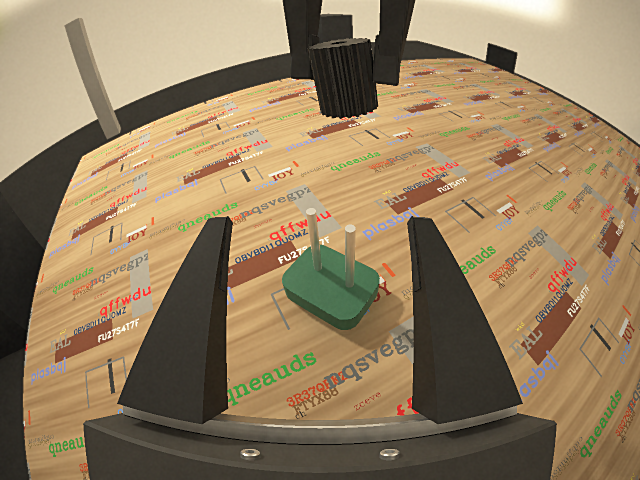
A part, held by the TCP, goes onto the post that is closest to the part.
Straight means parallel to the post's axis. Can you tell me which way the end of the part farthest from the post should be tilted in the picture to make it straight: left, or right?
Right
